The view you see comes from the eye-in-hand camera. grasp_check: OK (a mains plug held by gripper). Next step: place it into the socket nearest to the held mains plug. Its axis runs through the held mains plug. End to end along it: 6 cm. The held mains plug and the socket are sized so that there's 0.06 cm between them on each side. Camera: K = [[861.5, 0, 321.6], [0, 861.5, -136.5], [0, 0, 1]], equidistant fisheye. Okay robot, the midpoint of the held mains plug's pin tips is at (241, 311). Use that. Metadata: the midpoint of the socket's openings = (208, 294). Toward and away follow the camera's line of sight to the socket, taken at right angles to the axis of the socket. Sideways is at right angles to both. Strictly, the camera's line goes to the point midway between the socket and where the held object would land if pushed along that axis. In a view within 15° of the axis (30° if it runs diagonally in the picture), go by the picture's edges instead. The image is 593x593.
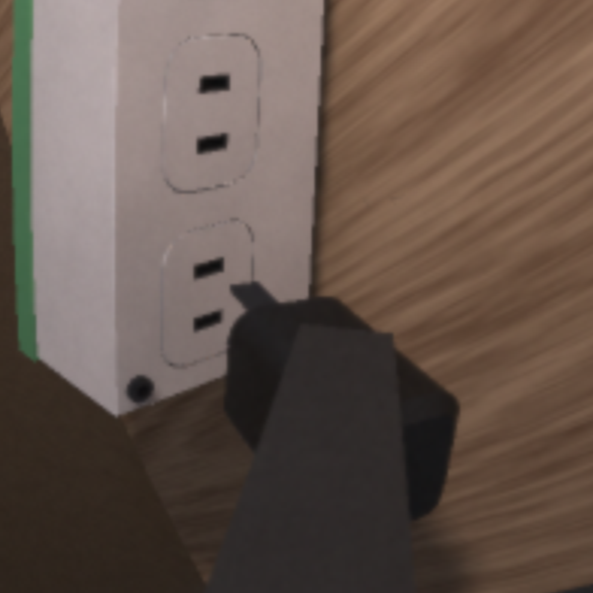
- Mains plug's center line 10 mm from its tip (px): (261, 334)
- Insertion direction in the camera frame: [-0.75, 0.01, 0.66]
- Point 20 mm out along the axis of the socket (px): (276, 326)
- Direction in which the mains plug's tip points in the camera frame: [-0.47, -0.02, 0.88]
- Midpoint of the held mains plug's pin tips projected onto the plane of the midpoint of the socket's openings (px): (210, 296)
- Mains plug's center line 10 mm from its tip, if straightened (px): (276, 328)
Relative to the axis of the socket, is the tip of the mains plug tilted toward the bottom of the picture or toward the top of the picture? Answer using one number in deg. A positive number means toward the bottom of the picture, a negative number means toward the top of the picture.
-14
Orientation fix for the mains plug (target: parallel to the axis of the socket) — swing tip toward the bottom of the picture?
Yes
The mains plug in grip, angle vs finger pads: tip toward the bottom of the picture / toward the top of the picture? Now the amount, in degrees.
0°
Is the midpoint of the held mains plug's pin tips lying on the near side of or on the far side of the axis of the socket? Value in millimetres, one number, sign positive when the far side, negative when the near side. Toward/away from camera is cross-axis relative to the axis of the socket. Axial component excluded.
+0.8
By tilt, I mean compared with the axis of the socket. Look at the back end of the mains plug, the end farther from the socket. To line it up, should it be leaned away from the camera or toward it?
Away
